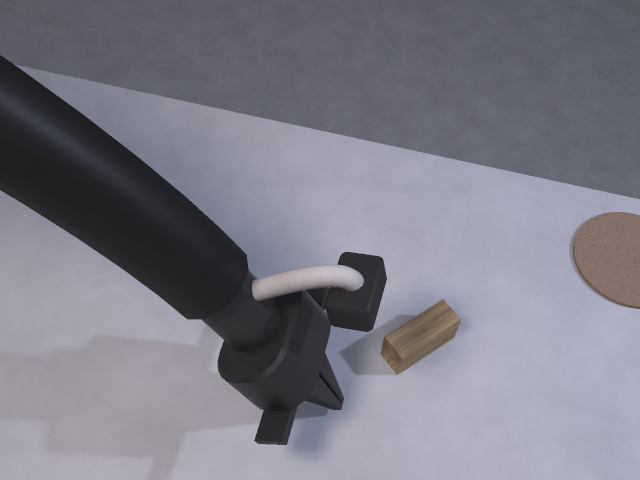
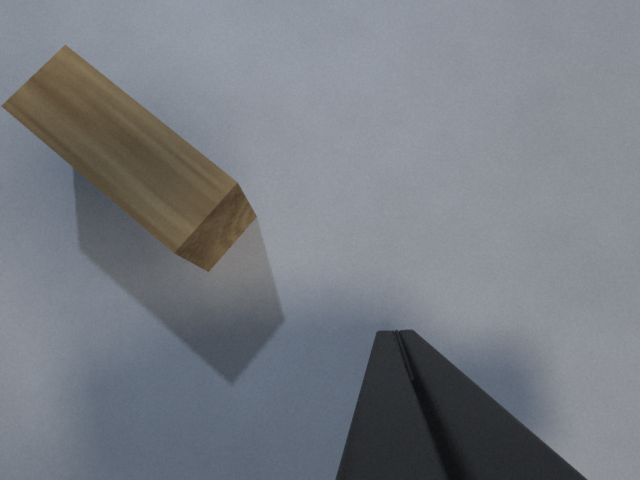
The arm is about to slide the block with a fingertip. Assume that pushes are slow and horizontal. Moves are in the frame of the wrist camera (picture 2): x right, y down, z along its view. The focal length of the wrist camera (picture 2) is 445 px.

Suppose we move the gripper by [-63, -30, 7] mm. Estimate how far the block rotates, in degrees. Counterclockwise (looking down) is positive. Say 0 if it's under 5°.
-14
